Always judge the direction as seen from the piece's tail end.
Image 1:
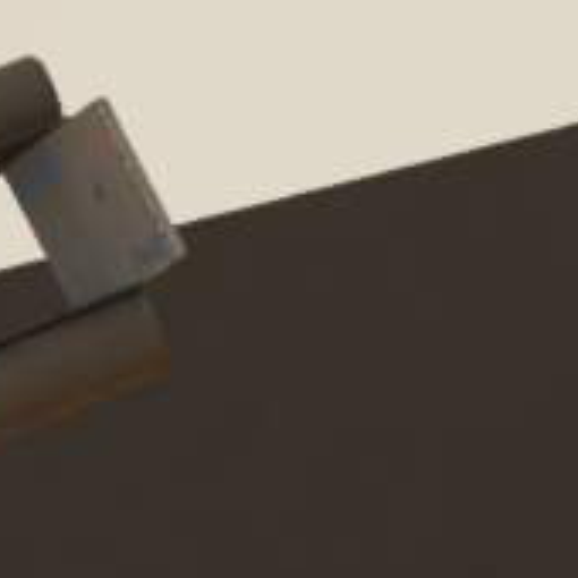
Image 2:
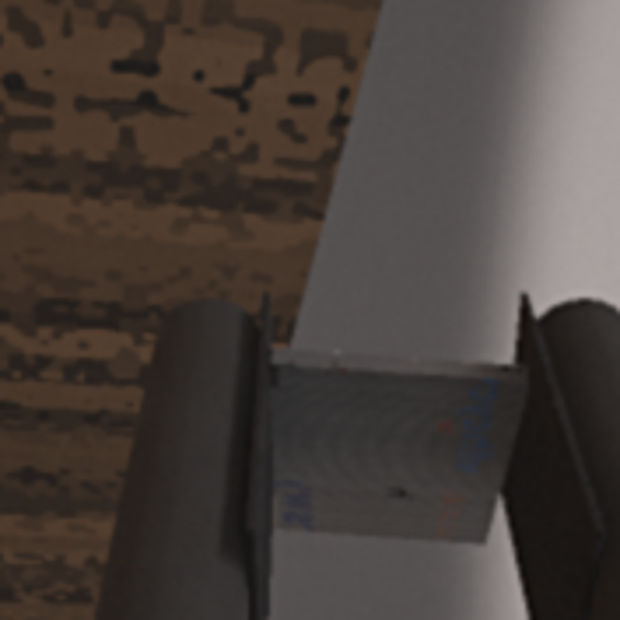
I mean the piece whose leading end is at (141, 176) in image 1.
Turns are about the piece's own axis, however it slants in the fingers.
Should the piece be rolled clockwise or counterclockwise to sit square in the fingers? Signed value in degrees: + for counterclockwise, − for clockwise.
5
